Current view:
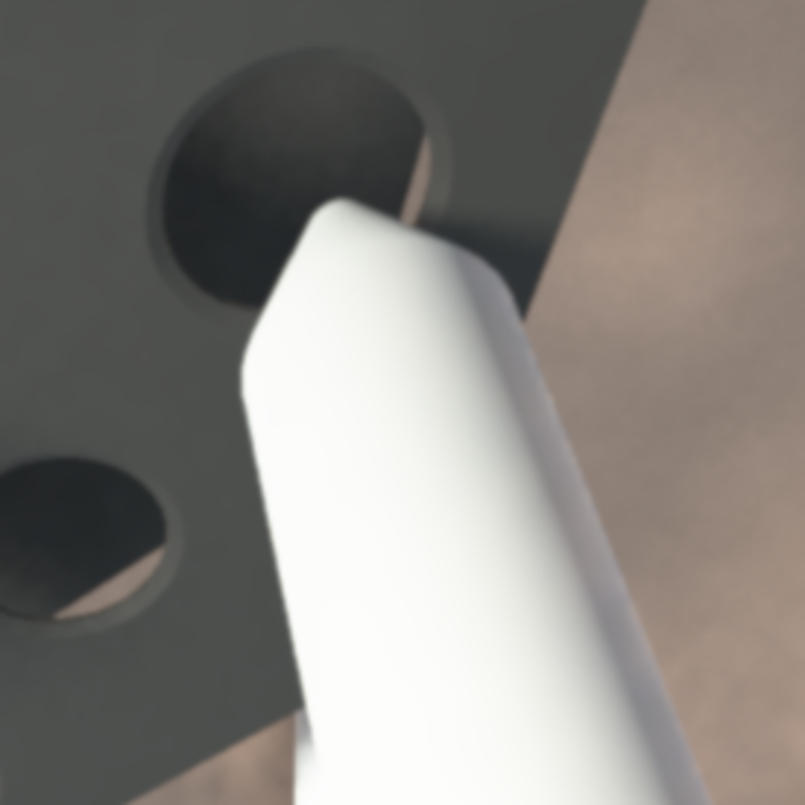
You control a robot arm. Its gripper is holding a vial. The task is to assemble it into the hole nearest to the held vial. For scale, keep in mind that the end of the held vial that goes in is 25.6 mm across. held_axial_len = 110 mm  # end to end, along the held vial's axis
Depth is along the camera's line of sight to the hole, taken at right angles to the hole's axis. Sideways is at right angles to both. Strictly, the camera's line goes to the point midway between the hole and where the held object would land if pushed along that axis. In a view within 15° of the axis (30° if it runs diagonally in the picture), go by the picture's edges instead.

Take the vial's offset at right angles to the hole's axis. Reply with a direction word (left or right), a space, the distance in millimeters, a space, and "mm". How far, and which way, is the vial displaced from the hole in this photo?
right 3.3 mm
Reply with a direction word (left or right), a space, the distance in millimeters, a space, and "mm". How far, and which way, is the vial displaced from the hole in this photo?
right 3.3 mm
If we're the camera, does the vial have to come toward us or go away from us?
toward us
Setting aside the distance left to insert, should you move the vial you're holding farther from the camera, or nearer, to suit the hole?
Nearer
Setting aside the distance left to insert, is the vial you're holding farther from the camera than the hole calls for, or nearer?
Farther
